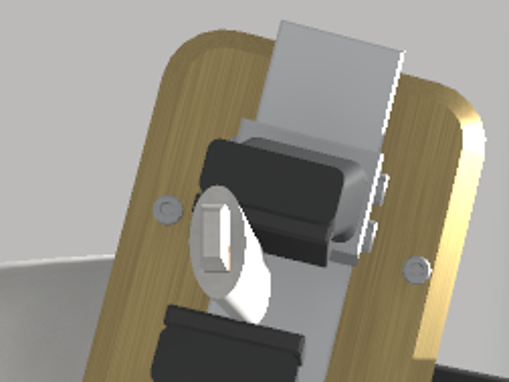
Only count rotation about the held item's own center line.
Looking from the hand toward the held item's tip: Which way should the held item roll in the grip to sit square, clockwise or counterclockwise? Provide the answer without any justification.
Counterclockwise
